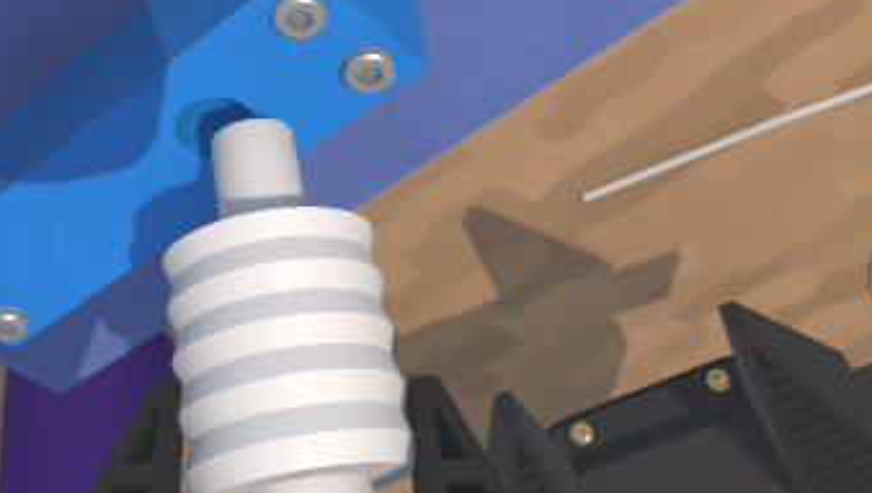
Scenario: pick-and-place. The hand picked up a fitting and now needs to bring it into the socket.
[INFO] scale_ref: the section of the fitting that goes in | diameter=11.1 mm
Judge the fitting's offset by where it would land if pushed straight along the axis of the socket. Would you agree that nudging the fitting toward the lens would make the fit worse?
Yes
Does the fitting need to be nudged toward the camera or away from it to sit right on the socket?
Away from it
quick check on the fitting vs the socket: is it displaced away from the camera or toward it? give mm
toward the camera, 1.2 mm
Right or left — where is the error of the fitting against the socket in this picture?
Right
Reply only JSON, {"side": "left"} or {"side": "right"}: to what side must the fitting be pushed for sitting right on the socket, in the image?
{"side": "left"}
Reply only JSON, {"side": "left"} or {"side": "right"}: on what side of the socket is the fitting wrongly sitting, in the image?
{"side": "right"}
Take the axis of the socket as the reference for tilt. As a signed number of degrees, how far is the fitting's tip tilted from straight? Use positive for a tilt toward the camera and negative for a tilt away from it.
+19°
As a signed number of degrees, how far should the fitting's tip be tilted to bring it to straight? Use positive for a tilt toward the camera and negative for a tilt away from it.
-19°
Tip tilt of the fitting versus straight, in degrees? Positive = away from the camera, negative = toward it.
-19°
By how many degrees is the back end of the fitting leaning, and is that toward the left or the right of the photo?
9°, toward the right.
